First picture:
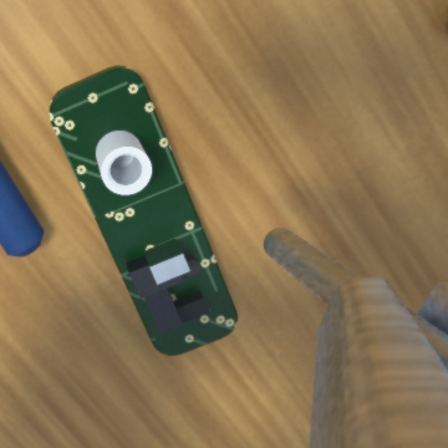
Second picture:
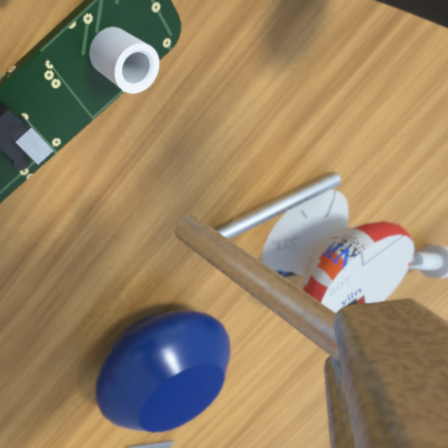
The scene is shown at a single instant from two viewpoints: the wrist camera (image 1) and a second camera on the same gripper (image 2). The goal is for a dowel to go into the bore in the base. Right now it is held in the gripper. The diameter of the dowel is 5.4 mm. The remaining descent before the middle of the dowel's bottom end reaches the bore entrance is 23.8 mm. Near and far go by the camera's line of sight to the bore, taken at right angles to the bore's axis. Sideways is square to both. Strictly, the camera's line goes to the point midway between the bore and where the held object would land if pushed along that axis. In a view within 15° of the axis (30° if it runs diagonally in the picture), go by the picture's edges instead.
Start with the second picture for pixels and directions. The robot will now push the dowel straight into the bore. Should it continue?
No. Swing the dowel's rear end 7.2° toward the bottom of the picture and 4.9° nearer to the camera, pivoting on its tip. Move the dowel 17 mm toward the top of the picture and 15 mm nearer to the camera. Then push it straight in.
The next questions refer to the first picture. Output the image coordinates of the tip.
x=279, y=243
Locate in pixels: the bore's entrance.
x=126, y=171
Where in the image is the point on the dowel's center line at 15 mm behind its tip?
x=318, y=272
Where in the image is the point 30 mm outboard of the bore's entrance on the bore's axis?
x=151, y=231
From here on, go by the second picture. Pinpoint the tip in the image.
x=185, y=227
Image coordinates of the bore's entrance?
x=137, y=69
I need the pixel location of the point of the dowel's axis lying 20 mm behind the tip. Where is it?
x=266, y=285
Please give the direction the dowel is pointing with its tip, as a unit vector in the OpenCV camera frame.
[-0.54, -0.48, 0.69]
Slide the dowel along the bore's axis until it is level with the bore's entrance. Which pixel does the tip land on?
x=130, y=169
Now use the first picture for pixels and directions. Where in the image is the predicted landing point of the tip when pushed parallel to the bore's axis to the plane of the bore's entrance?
x=237, y=194
